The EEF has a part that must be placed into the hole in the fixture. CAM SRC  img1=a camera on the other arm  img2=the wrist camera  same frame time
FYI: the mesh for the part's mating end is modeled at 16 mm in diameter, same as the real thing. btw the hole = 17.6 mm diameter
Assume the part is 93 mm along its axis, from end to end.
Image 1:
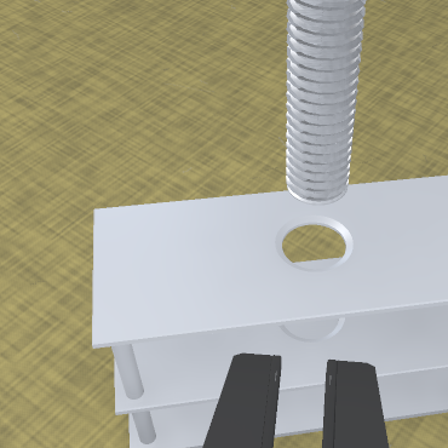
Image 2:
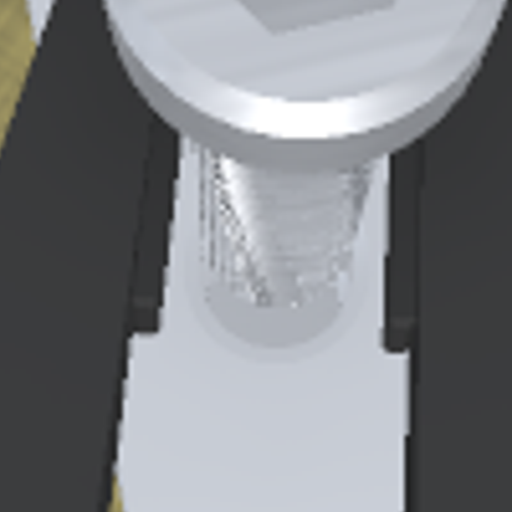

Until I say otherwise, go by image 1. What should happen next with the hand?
It's lined up and straight, so push it straight in.
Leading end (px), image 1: x=317, y=185
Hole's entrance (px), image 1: x=314, y=242
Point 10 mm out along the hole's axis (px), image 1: x=315, y=216
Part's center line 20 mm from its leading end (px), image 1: x=320, y=120
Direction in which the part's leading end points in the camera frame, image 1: [-0.04, 0.64, 0.77]
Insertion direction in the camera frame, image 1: [-0.04, 0.64, 0.77]
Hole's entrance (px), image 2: x=276, y=266
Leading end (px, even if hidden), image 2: x=278, y=230
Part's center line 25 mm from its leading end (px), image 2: x=283, y=177
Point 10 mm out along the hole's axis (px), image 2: x=278, y=250
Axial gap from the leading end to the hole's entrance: 20.6 mm
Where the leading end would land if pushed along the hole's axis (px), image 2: x=275, y=266
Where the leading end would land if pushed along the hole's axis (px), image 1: x=314, y=242
